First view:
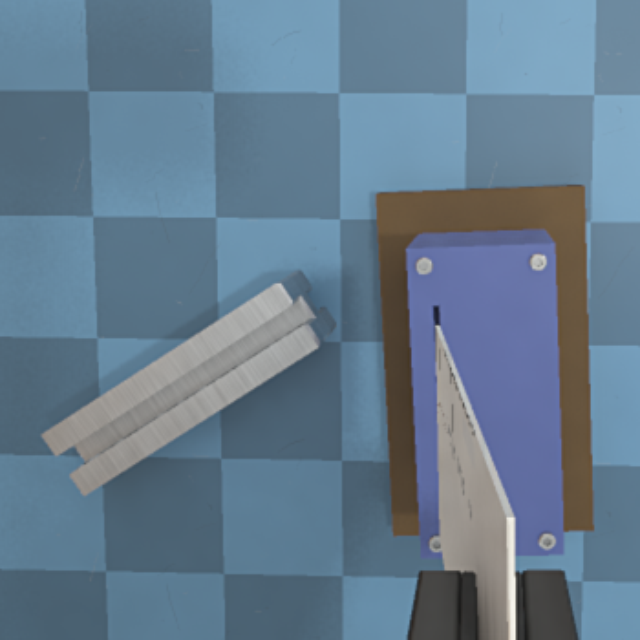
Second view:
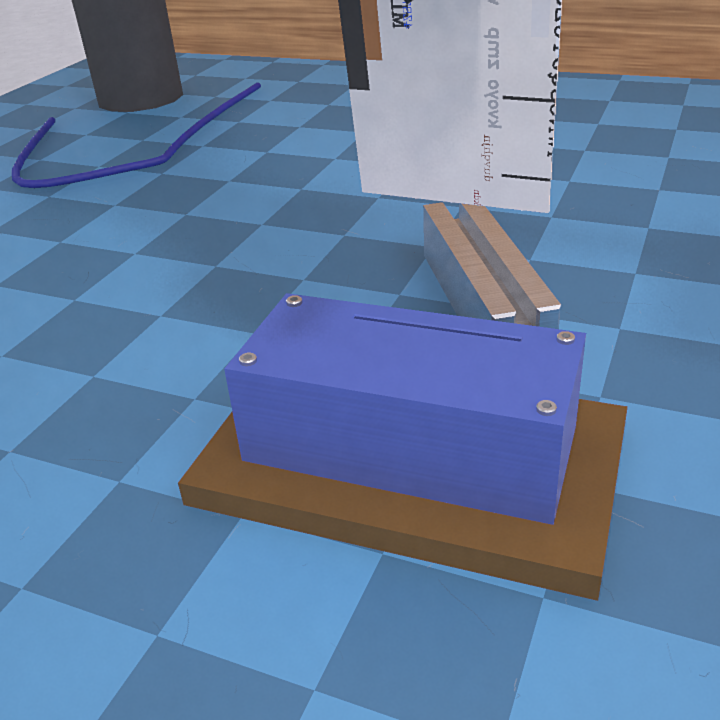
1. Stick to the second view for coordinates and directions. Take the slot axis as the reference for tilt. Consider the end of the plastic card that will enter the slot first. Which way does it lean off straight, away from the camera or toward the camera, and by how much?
Away from the camera, 10°

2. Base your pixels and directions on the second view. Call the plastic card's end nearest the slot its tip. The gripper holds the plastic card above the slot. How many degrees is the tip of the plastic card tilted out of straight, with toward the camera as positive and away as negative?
-10°

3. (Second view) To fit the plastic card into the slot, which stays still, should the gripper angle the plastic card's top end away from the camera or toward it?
Angle the top end 10 degrees away from the camera.

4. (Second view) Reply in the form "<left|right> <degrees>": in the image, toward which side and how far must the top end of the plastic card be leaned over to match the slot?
right 2

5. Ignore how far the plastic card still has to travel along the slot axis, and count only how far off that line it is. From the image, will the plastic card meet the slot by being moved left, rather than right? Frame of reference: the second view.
Yes

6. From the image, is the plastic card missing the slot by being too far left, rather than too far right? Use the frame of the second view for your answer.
No

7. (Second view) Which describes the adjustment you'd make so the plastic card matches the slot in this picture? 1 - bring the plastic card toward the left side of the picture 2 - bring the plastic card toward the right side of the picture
1

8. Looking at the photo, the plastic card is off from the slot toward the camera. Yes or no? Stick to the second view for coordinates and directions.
Yes

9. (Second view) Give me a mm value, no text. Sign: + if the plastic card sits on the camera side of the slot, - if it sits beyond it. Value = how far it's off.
5.3
